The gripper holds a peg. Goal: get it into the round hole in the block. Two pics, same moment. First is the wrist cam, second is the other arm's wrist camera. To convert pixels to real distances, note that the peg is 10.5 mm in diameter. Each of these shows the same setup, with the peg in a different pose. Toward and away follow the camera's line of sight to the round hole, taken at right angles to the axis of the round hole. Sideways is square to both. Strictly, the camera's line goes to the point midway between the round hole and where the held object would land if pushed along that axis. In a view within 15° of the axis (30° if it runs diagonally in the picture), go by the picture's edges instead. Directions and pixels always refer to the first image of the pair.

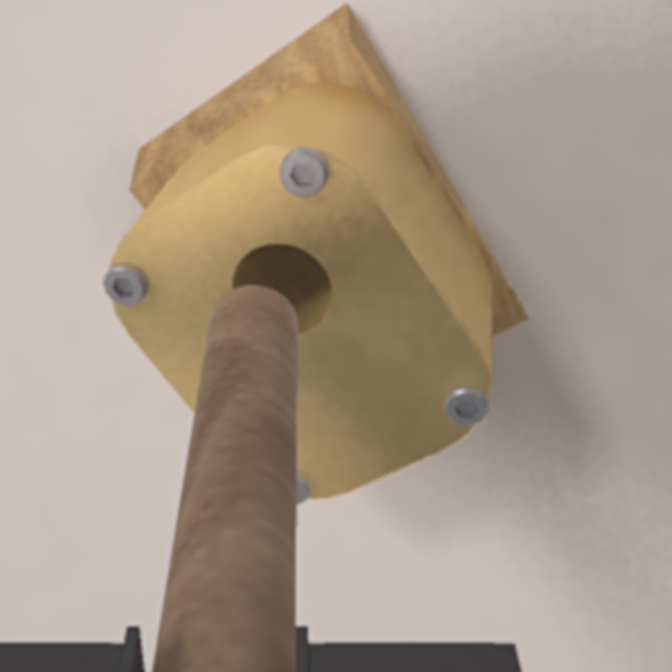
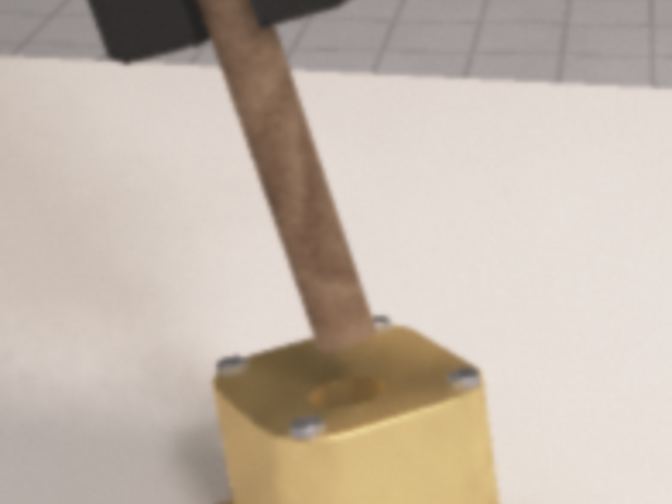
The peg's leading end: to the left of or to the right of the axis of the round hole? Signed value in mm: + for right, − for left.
-1.4
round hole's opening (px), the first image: (281, 290)
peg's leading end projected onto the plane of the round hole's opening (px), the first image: (270, 287)

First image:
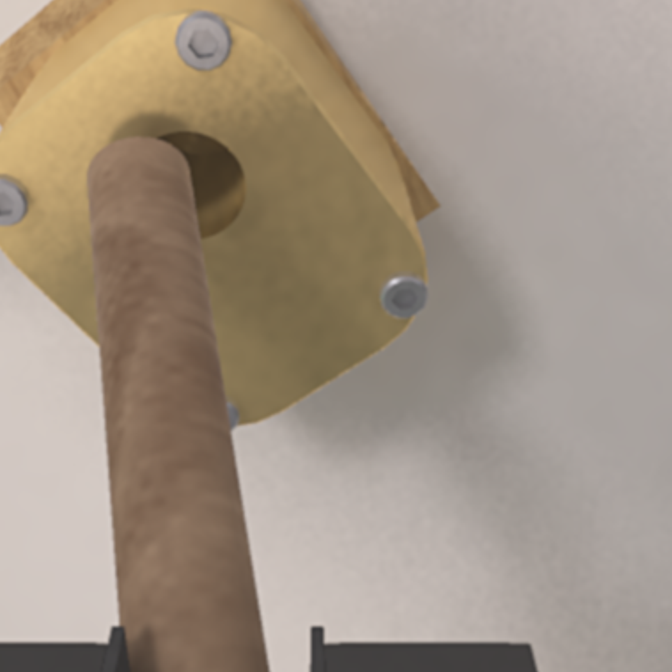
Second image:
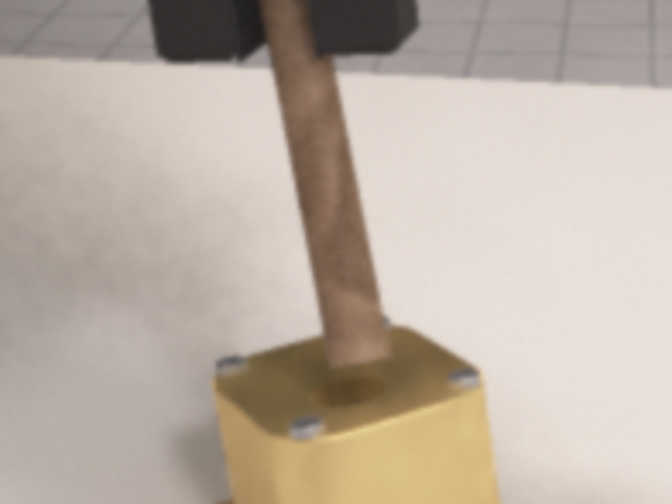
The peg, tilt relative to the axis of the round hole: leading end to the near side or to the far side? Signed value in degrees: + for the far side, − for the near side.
-18
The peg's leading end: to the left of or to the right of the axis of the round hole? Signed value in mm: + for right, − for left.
-5.3
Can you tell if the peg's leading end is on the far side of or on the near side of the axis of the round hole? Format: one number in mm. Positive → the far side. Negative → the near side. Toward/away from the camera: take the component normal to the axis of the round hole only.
-2.8
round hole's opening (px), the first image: (188, 187)
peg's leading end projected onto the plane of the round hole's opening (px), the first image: (145, 152)

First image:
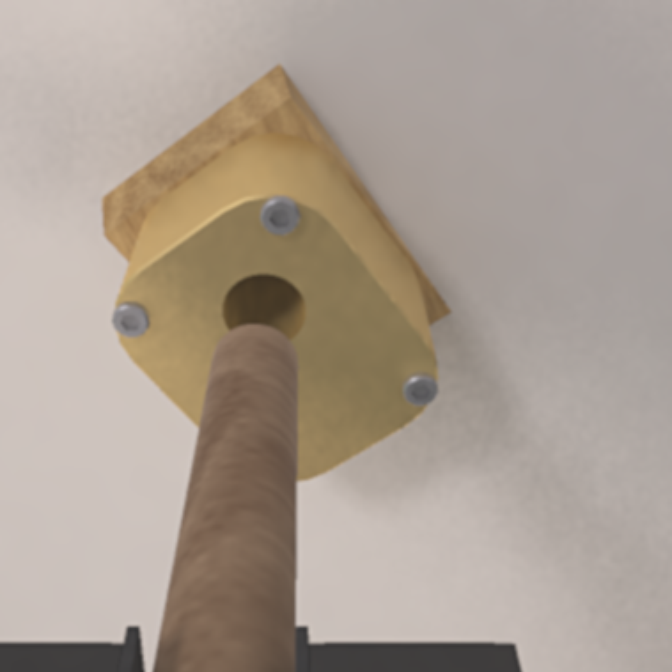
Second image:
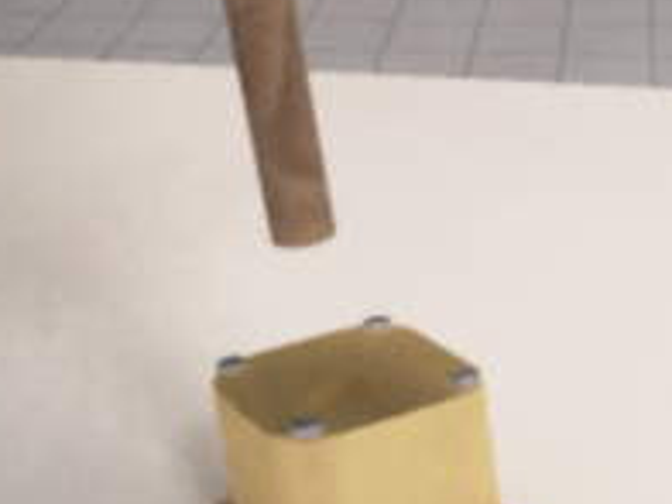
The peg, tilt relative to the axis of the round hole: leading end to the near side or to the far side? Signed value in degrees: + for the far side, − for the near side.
+6
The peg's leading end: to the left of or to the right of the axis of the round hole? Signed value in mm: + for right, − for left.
-0.7
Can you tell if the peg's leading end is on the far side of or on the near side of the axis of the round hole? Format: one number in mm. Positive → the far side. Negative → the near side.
-9.9
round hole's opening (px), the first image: (264, 311)
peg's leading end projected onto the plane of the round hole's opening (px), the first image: (263, 253)

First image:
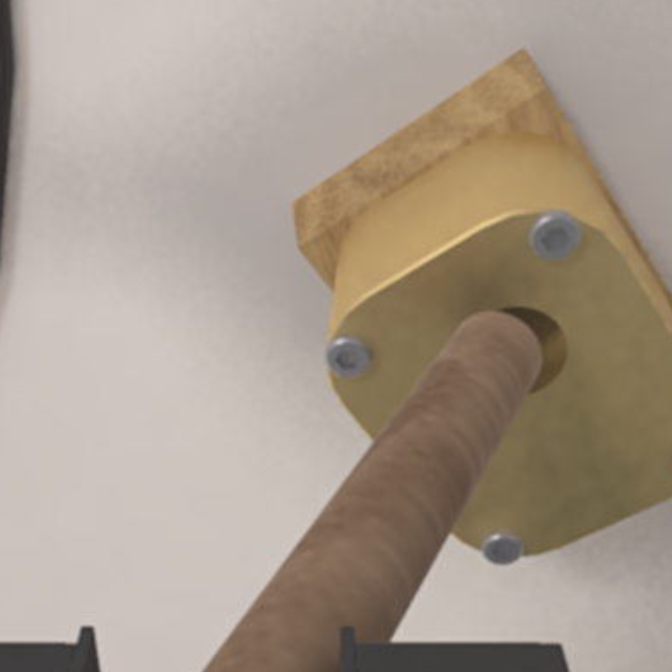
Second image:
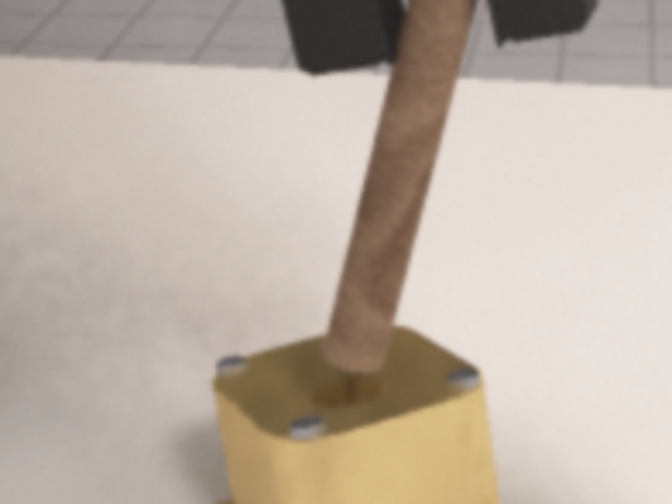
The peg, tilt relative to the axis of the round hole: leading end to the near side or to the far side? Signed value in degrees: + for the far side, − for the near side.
+6
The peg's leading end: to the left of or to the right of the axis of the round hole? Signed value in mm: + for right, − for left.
-2.0
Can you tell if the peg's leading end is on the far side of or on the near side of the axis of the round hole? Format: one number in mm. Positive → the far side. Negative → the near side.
-5.3
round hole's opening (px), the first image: (514, 353)
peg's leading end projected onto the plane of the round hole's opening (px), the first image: (491, 319)

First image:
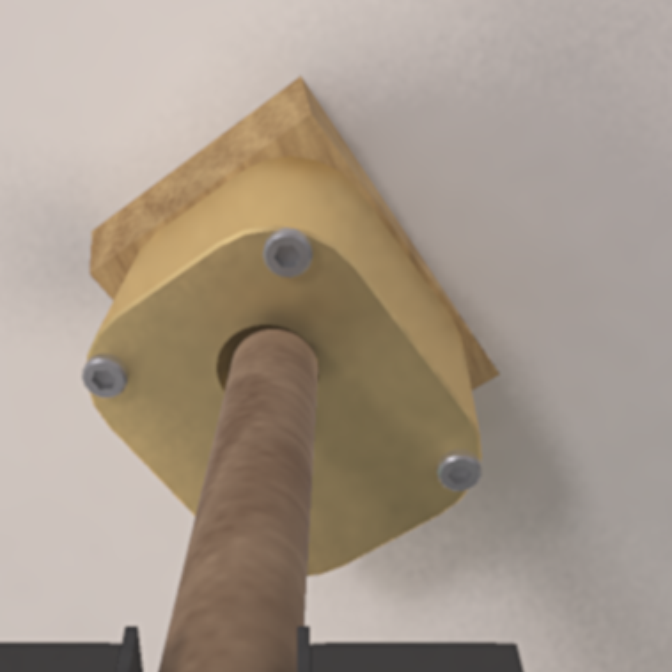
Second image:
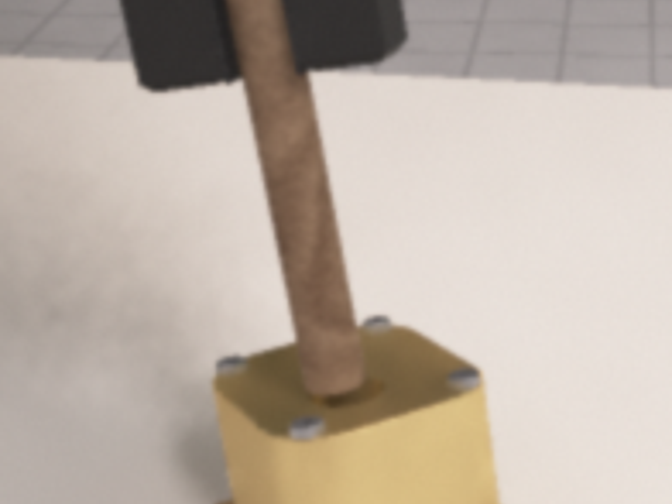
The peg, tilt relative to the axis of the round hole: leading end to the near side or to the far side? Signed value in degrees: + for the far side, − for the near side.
+4
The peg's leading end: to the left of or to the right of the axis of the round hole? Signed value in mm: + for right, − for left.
+0.8
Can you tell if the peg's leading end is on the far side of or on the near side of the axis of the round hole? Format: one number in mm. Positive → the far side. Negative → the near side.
-2.0
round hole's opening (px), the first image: (267, 370)
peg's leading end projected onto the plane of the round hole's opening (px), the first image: (276, 357)

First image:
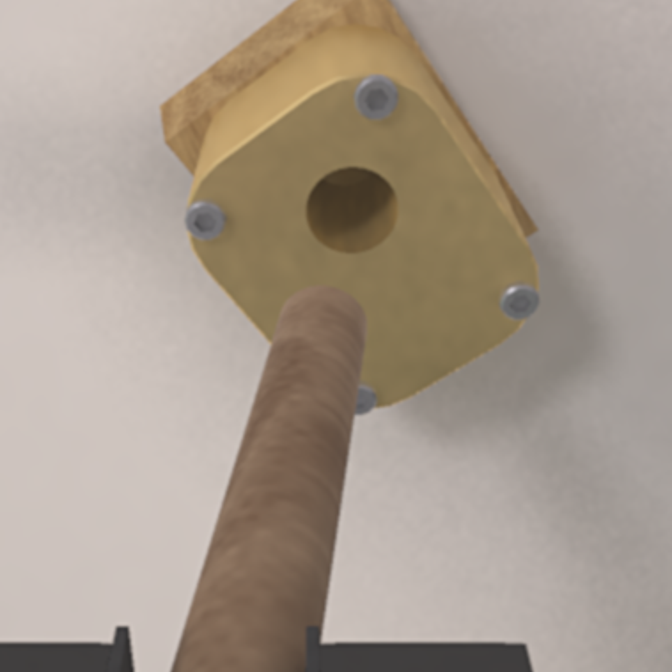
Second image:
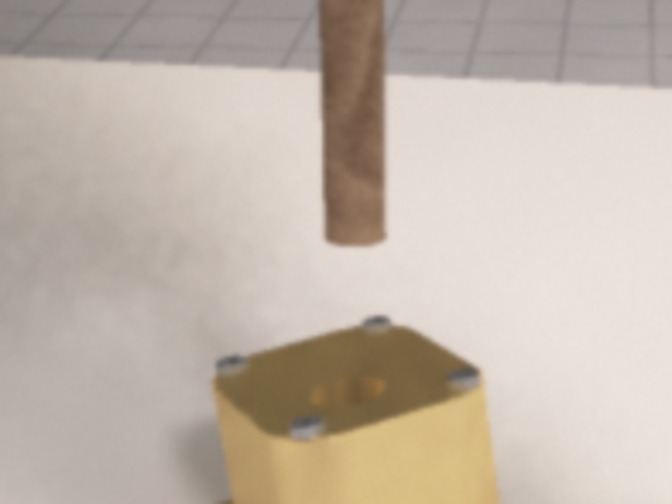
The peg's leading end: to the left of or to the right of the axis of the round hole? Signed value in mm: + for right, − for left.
-4.7
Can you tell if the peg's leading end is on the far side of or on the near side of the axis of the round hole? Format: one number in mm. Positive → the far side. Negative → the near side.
+2.8
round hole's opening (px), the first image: (352, 211)
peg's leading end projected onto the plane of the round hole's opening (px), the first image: (319, 232)
